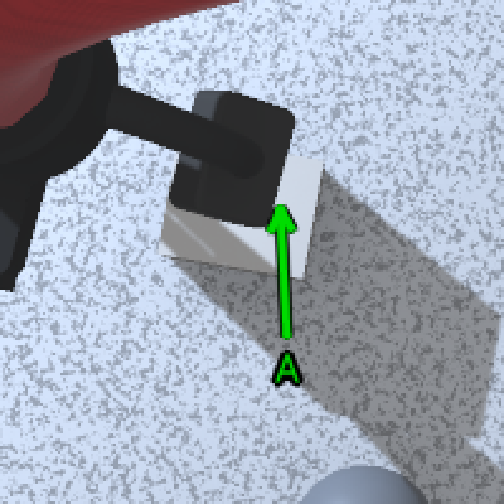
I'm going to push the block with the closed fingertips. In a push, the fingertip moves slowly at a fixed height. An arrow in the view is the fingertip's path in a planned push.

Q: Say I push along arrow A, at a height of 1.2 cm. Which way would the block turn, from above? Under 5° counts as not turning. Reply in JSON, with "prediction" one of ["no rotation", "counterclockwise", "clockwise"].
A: {"prediction": "counterclockwise"}

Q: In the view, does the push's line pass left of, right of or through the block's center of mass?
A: Right of it

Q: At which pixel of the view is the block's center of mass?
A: (243, 211)
